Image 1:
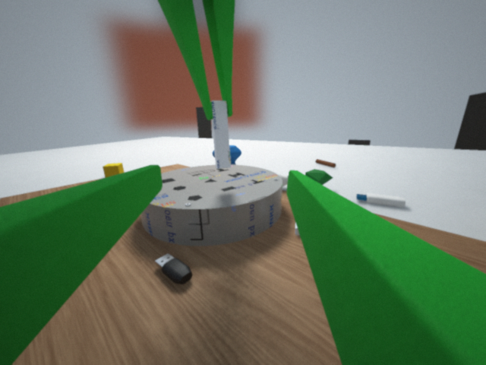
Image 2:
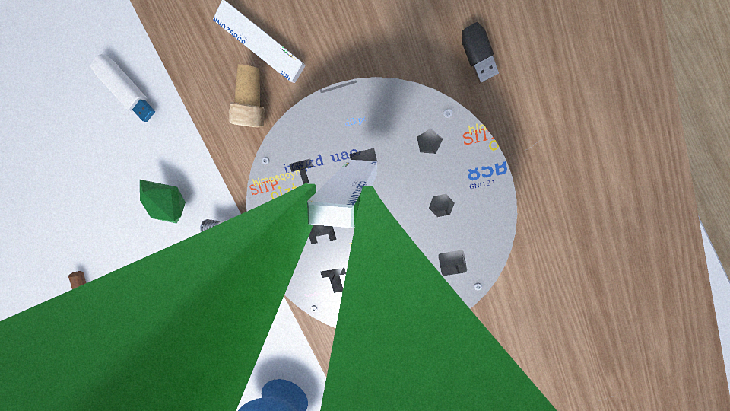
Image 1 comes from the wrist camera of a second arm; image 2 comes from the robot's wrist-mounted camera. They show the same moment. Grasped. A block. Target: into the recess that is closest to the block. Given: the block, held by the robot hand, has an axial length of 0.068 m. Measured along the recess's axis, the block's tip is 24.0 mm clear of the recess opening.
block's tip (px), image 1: (223, 167)
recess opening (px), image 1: (228, 188)
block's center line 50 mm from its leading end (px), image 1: (219, 120)
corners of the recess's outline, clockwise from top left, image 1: (220, 189), (232, 186), (236, 188), (224, 191)
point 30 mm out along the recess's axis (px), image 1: (227, 162)
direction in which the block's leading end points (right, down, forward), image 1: [0.06, 0.97, 0.23]
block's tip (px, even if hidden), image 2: (363, 167)
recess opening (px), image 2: (363, 158)
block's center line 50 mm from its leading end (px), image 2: (342, 197)
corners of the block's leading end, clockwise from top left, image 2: (350, 160), (376, 162), (375, 173), (350, 172)
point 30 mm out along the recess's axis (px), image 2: (354, 163)
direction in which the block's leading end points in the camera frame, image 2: [0.15, -0.35, 0.93]
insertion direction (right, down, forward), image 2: [0.15, -0.26, 0.95]
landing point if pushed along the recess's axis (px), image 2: (369, 162)
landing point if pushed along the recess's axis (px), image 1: (224, 188)
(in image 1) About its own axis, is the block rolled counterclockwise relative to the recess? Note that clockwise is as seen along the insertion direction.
no
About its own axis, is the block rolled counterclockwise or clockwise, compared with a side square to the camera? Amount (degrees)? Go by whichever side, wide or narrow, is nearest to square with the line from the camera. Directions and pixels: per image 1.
Hard to tell from this view: probably between 12.0 degrees clockwise and 22.0 degrees counterclockwise. I'd look again from closer, or from another side.
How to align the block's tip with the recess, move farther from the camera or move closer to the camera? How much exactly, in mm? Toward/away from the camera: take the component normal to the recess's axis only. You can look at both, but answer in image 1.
closer, 1.2 mm
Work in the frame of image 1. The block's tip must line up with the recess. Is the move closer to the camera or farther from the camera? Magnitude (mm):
closer, 1.2 mm
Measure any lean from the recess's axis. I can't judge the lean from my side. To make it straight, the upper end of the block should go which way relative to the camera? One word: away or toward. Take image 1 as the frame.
toward
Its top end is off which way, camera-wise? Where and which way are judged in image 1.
Away from the camera.
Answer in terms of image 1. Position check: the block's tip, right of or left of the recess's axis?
left
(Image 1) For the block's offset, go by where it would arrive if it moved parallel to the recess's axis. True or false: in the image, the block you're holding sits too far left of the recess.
True
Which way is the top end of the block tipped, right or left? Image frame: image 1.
It's tipped left.
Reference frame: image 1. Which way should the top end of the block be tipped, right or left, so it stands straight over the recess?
It should be tipped right.
